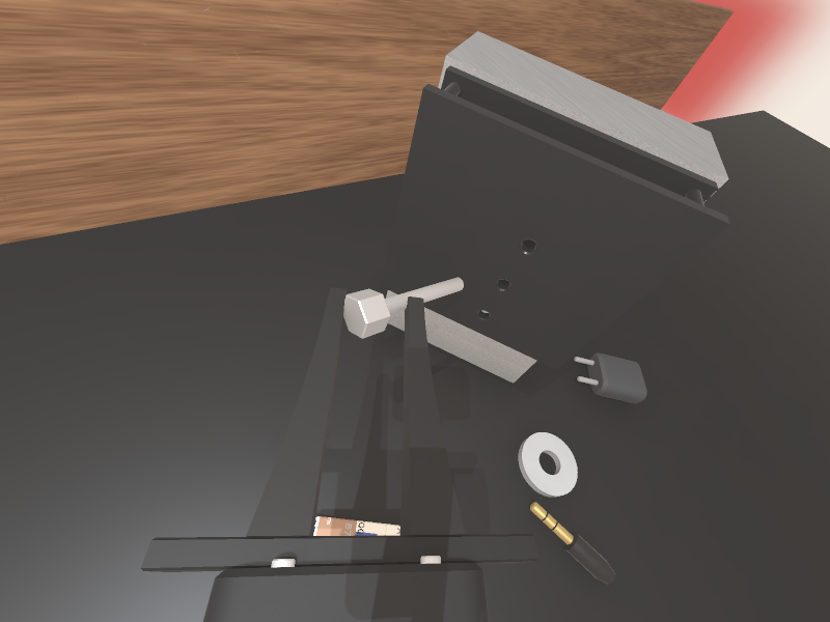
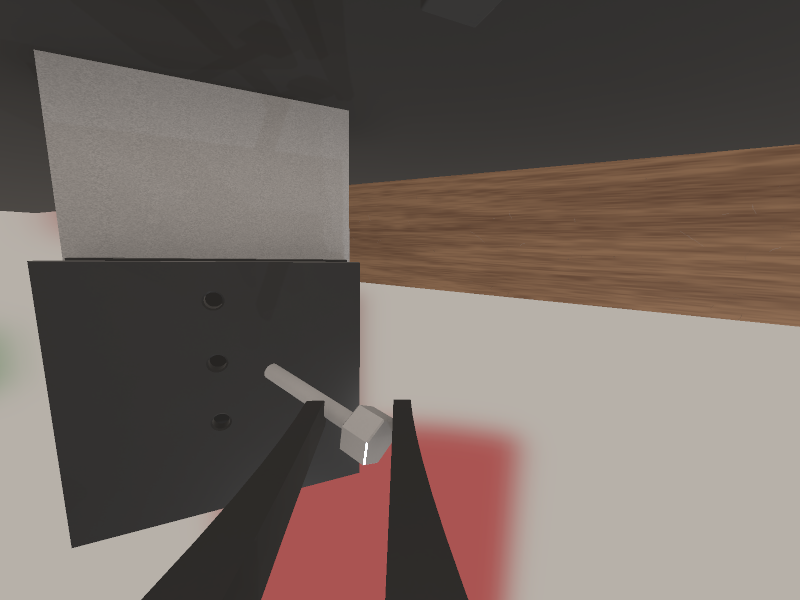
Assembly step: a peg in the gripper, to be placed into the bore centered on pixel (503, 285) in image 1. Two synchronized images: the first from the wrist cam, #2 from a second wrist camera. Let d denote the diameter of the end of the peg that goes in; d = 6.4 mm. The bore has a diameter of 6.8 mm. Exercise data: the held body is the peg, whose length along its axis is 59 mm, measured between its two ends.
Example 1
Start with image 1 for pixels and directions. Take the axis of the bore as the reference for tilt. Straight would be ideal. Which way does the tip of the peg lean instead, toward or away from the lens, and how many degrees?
Away from the lens, 16°
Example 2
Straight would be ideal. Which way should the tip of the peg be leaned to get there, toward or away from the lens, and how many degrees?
Toward the lens, 16°
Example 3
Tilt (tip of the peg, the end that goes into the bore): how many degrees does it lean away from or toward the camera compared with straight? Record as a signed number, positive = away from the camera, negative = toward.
16°
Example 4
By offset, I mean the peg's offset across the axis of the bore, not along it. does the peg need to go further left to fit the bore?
no
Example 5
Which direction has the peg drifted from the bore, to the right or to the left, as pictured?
It has drifted to the left.
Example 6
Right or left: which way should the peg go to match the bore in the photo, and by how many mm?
Right, 20 mm
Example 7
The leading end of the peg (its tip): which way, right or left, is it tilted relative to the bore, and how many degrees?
Right, 30°
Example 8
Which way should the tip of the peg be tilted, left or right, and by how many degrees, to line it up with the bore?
Left, 30 degrees
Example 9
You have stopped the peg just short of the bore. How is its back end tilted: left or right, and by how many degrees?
Left, 30°
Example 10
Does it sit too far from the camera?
No.
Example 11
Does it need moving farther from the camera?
Yes.
